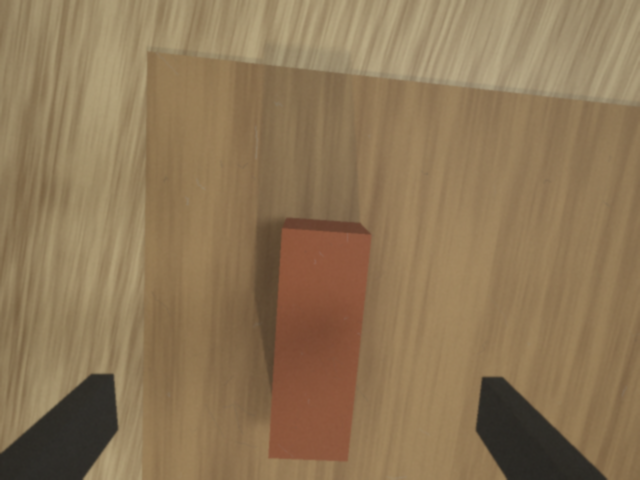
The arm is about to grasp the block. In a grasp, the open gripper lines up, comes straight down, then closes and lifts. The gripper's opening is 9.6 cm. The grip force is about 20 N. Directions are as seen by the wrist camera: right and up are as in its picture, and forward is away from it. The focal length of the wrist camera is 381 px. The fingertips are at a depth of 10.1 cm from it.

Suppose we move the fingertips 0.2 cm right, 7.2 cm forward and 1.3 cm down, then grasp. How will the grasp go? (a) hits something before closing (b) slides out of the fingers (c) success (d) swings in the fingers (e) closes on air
e

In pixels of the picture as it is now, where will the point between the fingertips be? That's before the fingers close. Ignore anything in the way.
(312, 363)
